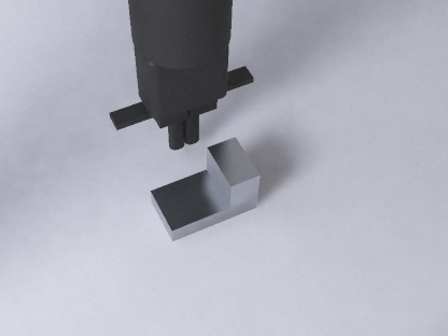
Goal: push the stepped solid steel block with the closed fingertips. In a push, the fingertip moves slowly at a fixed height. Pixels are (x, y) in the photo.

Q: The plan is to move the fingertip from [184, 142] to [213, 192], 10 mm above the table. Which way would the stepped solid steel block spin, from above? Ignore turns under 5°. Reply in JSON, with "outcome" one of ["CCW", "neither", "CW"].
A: {"outcome": "neither"}
